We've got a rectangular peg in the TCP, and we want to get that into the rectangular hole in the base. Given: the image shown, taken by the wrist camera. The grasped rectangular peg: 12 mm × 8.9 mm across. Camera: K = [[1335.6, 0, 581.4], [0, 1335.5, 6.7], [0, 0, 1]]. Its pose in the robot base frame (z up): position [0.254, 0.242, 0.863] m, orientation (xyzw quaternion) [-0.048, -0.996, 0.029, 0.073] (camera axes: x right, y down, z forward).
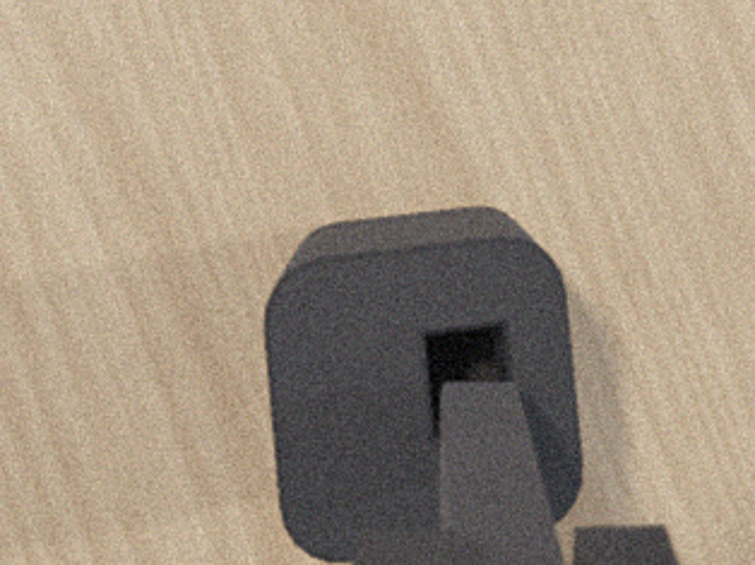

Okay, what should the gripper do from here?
Turn the rectangular peg 6.7° counterclockwise, as seen from its back end. Move the rectangular peg 0.6 mm left and 4.4 mm up in the image. Then push it straight in.
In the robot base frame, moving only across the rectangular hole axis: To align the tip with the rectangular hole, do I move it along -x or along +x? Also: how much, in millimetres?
0.2 mm +x
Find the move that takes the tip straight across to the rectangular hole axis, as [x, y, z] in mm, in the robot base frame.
[0.2, -4.4, 0.0]
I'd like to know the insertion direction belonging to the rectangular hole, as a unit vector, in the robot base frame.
[0.00, 0.00, -1.00]
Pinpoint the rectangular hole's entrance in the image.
(468, 383)
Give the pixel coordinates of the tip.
(477, 432)
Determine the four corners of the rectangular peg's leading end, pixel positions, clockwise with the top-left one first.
(442, 382), (515, 382), (513, 482), (439, 483)
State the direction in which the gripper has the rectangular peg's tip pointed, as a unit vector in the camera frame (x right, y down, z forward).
[-0.12, 0.03, 0.99]
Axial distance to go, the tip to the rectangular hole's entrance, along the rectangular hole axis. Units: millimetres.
Unclear from nearly end-on: roughly 1 to 20 mm. A look from the side would help.
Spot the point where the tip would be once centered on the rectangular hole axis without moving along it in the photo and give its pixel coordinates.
(472, 396)
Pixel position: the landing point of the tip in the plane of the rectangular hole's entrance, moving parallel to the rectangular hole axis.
(473, 417)
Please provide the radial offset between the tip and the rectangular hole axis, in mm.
4.4
